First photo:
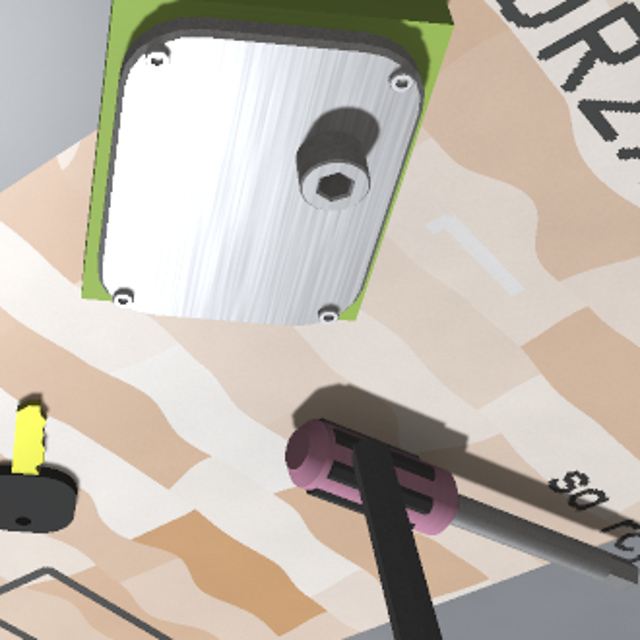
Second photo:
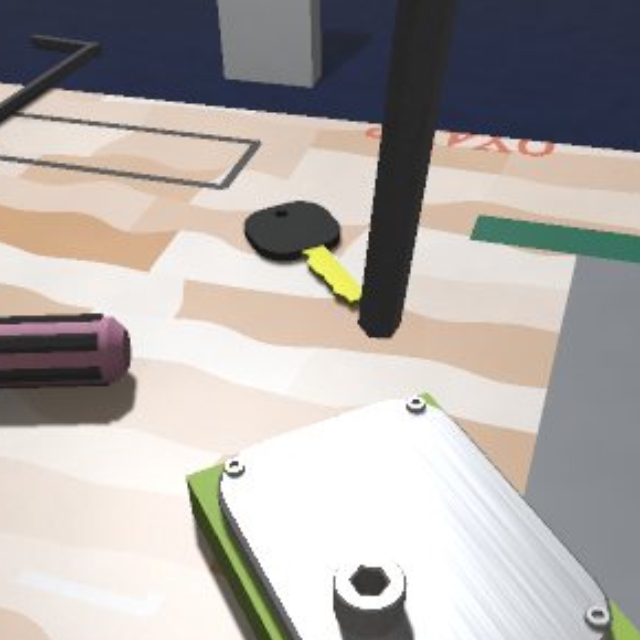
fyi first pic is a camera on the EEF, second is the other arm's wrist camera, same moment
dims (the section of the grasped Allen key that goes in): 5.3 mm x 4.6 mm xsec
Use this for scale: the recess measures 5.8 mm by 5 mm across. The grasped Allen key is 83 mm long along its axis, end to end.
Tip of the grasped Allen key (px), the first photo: (369, 450)
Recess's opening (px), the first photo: (335, 187)
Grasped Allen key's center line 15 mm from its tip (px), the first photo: (393, 544)
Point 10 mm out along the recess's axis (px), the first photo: (343, 231)
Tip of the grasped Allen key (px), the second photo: (378, 326)
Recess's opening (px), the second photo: (369, 580)
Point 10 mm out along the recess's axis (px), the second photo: (370, 539)
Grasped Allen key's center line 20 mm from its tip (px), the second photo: (398, 194)
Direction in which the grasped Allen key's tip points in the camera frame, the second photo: [-0.03, 0.58, 0.82]
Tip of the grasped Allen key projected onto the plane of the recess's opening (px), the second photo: (371, 571)
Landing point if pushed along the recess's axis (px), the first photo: (327, 193)

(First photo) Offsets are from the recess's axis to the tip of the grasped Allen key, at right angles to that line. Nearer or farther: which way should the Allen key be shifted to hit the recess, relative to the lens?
Nearer

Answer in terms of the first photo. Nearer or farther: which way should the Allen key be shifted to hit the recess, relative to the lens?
Nearer

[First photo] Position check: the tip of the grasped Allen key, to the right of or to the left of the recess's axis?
Left

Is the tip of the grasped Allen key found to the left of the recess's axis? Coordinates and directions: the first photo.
Yes

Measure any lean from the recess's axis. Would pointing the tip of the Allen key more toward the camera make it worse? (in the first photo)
No

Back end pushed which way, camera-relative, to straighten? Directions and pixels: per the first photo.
Away from the camera.

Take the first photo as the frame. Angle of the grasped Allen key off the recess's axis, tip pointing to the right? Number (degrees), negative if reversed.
-4

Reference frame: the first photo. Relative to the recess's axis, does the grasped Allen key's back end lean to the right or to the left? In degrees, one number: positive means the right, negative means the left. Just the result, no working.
4
